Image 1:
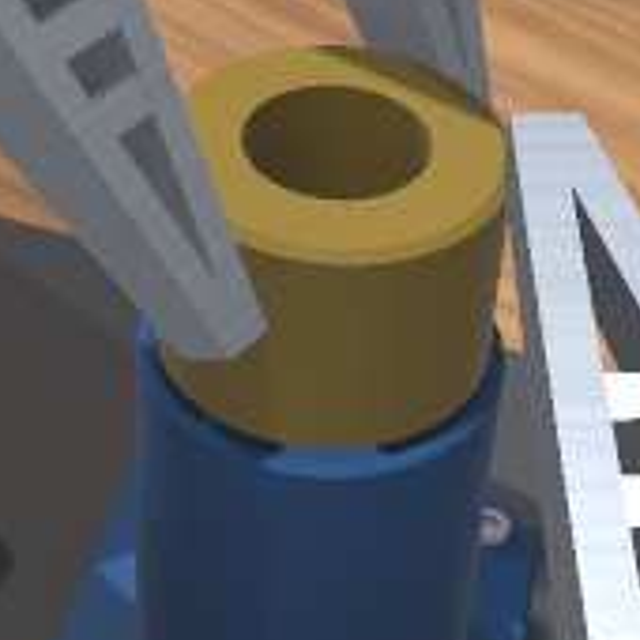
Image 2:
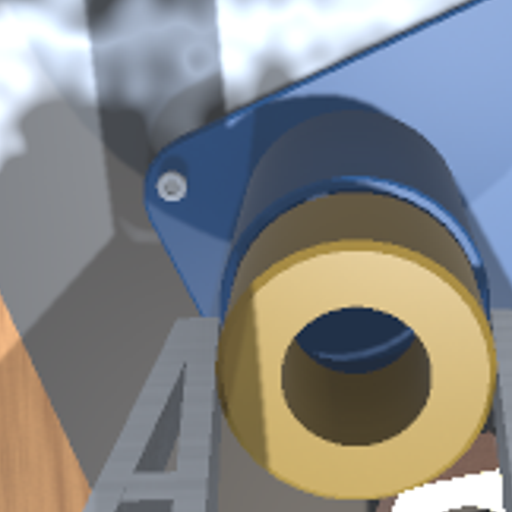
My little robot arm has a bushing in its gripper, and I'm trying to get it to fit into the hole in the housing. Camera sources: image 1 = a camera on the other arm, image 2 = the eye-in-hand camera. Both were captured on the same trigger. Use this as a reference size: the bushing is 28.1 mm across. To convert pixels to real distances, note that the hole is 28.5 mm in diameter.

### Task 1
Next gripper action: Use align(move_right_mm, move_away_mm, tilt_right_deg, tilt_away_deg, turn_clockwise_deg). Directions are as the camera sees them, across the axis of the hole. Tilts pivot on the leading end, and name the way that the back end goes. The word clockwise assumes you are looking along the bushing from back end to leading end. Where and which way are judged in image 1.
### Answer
align(0.0, 0.0, 0, 0, 0)
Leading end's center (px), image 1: (322, 329)
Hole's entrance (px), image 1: (321, 341)
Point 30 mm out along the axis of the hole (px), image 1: (343, 48)
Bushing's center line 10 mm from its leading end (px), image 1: (329, 237)
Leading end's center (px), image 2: (355, 312)
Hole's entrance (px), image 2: (354, 308)
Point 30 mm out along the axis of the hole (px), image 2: (357, 413)
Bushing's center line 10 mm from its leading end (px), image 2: (355, 343)
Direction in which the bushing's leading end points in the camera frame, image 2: [-0.01, -0.34, 0.94]
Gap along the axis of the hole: 1.3 mm
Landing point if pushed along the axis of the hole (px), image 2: (354, 308)
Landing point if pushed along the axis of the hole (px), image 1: (321, 341)
